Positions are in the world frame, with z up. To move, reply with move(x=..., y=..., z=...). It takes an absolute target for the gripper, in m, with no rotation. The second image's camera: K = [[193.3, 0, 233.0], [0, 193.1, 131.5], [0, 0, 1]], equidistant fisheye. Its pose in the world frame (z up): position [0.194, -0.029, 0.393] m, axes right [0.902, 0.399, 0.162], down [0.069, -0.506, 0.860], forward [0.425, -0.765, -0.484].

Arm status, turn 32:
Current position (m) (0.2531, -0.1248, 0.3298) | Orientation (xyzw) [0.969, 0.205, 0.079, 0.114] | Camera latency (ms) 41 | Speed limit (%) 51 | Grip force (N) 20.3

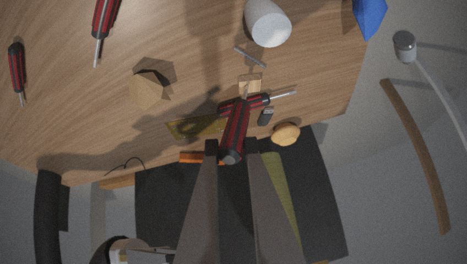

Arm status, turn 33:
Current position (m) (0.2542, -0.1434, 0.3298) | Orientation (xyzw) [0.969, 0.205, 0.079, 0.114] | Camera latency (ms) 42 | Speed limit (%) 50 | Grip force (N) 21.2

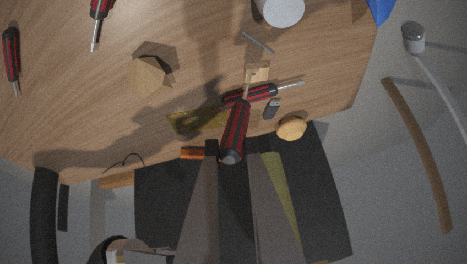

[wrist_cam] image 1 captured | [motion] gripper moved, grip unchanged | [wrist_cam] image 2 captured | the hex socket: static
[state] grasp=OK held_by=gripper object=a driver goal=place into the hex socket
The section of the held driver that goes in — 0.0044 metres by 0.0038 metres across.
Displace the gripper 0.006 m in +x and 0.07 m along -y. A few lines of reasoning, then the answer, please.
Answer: Now at (0.2542, -0.1434, 0.3298)
Move by (0.0060, -0.0700, 0.0000)
x: 0.2542 + 0.0060 = 0.2602
y: -0.1434 - 0.0700 = -0.2134
z: 0.3298 + 0.0000 = 0.3298
=> move(x=0.2602, y=-0.2134, z=0.3298)
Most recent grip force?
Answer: 21.2 N
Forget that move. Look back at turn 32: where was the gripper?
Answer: (0.2531, -0.1248, 0.3298)
